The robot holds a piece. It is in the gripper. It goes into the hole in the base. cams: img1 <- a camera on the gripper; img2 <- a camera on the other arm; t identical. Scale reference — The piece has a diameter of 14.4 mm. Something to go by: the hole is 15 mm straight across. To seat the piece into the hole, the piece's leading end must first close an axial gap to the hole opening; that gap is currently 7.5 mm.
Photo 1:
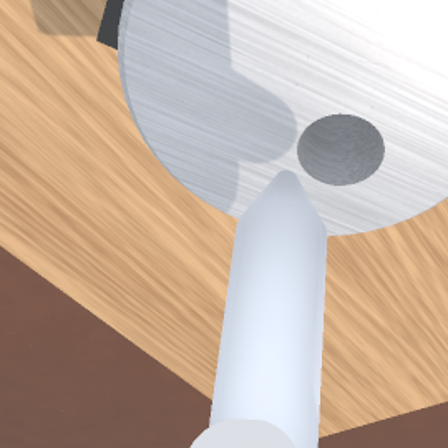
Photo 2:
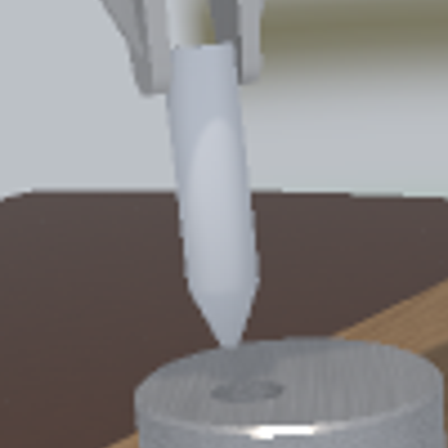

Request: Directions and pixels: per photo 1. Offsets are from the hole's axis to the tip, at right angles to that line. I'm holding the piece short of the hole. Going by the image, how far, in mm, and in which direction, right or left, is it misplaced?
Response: 8.9 mm, left

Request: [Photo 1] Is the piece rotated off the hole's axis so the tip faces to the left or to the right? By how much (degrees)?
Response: right, 1°

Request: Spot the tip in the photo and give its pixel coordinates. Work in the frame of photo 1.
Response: [286, 178]

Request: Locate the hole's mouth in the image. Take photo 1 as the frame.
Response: [340, 151]

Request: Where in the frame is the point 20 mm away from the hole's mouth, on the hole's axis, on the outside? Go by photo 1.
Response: [339, 236]

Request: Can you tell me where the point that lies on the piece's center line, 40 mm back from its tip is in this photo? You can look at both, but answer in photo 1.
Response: [268, 380]

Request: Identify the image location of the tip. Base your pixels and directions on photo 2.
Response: [229, 345]

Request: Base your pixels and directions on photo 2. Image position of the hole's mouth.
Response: [247, 391]

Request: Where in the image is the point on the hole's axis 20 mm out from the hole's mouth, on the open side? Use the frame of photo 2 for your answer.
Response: [239, 294]

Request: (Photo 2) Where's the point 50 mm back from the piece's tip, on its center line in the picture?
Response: [203, 102]

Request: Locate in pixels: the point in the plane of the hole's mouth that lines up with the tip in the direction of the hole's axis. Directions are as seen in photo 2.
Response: [232, 380]

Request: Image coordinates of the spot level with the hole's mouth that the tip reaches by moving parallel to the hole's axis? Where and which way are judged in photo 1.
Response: [288, 148]
